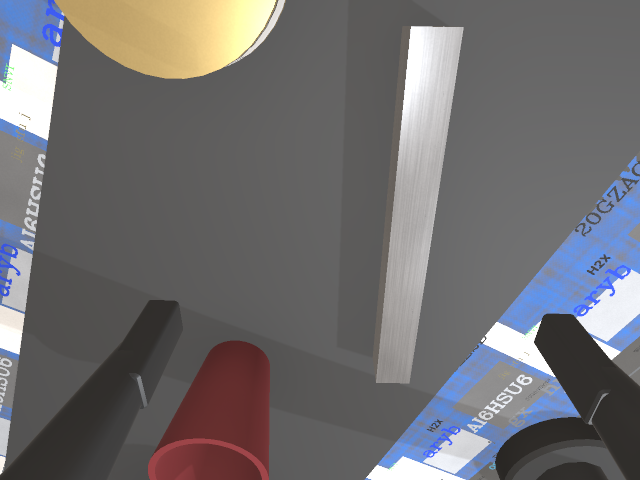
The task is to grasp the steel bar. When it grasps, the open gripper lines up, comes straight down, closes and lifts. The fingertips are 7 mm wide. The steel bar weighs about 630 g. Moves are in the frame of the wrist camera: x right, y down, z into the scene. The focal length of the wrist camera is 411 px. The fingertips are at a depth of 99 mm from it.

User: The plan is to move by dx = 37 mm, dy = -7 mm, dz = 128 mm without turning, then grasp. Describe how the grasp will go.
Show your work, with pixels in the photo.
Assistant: Open fingertips: (326, 259) and (481, 265)
Their height above the table: 5 mm
Way in: clear.
The fingers overlap it by 16 mm from their tips.
Width at the pads: 20 mm
Once gripped, the pads press on it head-on.
Weight: about 630 g
Center of mass: (406, 234), 20 mm horizontally from the middle of where it's gripped
The pads can hold that.
Answer: It's held firmly, and lifts cleanly.

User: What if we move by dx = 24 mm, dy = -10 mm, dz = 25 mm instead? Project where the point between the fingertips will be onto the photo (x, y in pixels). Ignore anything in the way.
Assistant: (431, 272)

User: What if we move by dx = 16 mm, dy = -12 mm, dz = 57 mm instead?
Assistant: (387, 260)

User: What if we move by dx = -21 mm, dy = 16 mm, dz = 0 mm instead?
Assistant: (272, 389)

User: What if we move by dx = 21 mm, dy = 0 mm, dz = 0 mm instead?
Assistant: (444, 322)
